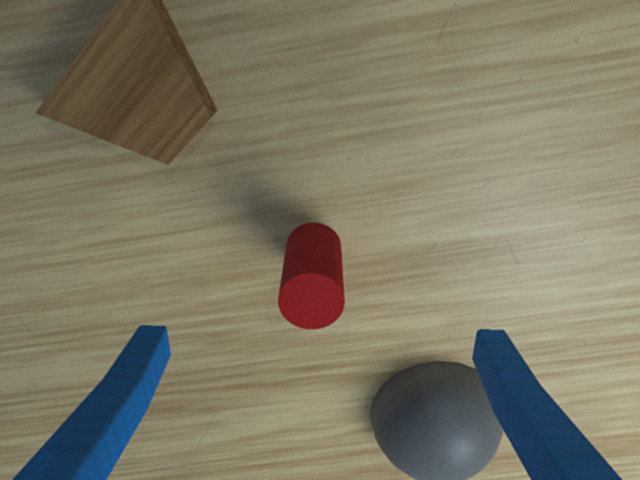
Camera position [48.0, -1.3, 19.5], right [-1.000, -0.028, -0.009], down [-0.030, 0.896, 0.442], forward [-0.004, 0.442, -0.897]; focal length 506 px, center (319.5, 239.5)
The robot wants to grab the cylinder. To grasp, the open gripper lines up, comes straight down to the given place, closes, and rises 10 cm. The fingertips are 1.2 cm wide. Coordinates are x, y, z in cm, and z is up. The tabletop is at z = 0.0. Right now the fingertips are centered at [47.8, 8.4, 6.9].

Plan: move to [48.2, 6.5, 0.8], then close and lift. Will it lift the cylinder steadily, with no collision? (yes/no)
no
